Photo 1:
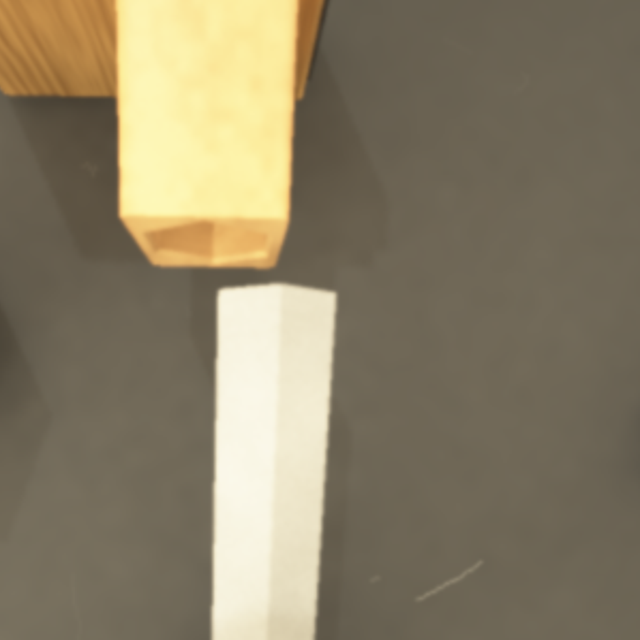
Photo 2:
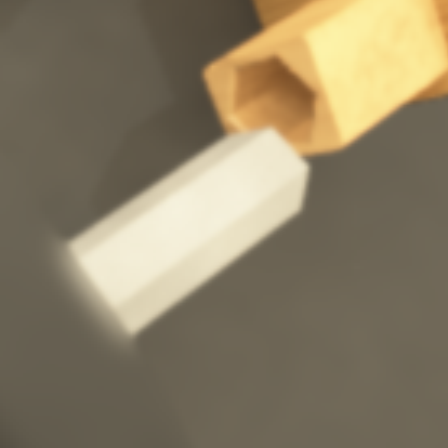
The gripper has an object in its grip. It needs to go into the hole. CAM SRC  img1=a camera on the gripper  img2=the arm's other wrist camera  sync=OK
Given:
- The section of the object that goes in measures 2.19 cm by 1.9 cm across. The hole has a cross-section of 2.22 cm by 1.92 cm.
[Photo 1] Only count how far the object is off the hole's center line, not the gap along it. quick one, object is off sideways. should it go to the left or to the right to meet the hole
to the left
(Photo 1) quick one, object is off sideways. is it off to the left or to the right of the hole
to the right
